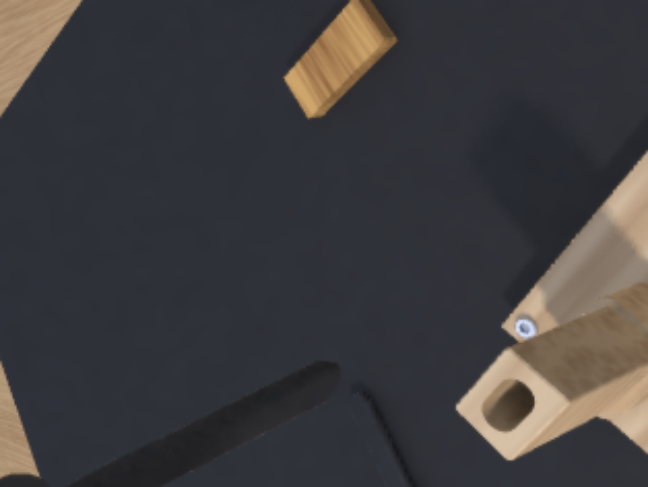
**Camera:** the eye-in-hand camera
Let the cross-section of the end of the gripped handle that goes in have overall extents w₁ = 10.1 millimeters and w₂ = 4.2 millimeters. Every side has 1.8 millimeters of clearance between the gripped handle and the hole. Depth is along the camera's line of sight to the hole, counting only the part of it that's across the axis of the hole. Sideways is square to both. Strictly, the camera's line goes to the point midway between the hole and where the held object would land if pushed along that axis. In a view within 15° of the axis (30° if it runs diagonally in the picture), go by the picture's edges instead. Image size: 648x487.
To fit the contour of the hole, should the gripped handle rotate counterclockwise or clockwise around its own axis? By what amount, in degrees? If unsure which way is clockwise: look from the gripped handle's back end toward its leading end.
Clockwise, 17.4 deg
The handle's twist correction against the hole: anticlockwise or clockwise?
The twist correction is clockwise.
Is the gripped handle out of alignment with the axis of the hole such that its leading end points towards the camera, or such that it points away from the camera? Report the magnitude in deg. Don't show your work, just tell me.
Towards, 10.2 deg
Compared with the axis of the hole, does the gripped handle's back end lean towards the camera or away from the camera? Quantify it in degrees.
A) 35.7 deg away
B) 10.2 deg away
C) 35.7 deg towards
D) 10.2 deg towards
B
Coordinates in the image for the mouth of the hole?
(507, 405)
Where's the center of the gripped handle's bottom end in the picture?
(335, 374)
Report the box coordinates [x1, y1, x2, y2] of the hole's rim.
[481, 379, 535, 432]
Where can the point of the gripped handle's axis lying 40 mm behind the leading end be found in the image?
(165, 459)
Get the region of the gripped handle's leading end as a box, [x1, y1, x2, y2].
[330, 361, 340, 386]
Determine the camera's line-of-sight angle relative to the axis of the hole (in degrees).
38.9 deg
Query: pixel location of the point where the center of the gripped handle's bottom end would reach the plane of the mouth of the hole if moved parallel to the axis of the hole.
(457, 327)
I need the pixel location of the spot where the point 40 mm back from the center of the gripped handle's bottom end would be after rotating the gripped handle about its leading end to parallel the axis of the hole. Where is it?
(173, 436)
